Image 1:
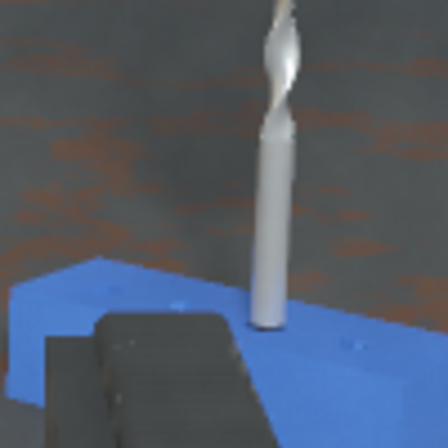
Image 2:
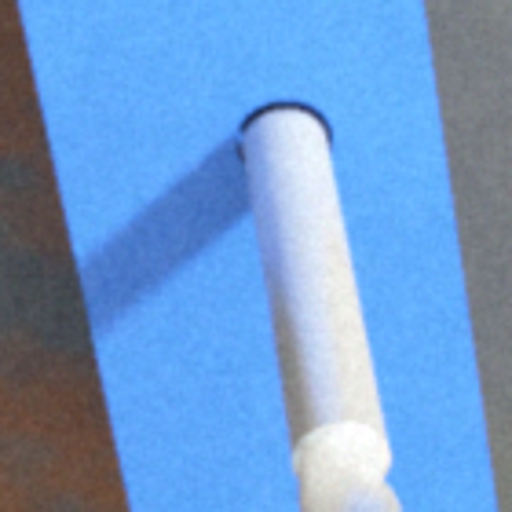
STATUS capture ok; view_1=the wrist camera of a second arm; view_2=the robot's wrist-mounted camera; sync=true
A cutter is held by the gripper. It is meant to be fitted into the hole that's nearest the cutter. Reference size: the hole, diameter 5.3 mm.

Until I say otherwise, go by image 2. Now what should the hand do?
It's lined up and straight, so guide it straight in.
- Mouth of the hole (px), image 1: x=265, y=325
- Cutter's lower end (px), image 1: x=266, y=324
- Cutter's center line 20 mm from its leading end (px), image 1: x=275, y=173
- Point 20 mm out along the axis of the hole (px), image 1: x=273, y=174
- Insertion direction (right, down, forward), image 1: [-0.02, 0.97, 0.23]
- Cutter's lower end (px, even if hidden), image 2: x=283, y=139
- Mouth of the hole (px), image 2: x=284, y=140
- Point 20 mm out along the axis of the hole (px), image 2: x=329, y=392
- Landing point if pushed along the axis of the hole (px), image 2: x=283, y=138
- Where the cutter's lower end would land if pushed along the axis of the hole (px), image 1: x=266, y=325
